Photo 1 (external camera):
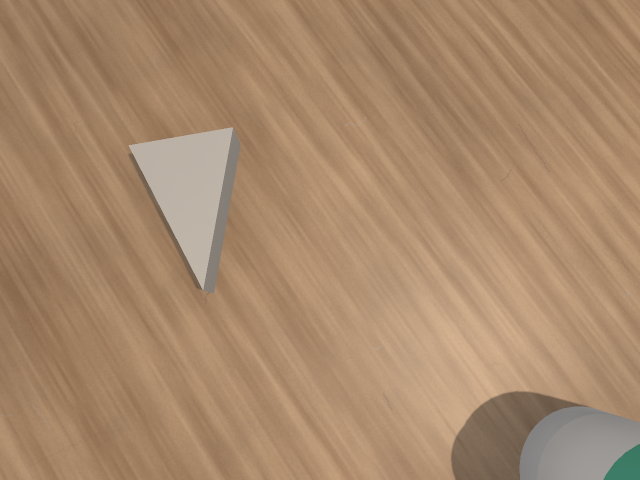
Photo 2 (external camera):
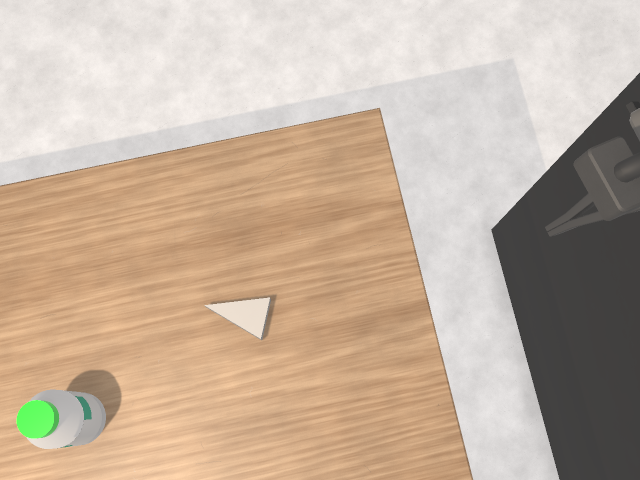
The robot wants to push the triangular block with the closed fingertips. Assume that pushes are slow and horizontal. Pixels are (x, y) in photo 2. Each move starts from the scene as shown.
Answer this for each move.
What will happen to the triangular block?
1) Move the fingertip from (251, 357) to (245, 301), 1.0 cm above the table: It slides, and turns counterclockwise by about 55° (seen from above).
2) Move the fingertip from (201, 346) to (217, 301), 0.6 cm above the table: It slides, and turns clockwise by about 50° (seen from above).
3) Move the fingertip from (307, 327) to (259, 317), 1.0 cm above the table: It slides along with almost no turn.
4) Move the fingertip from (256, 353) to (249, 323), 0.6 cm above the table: It slides, and turns counterclockwise by about 20° (seen from above).
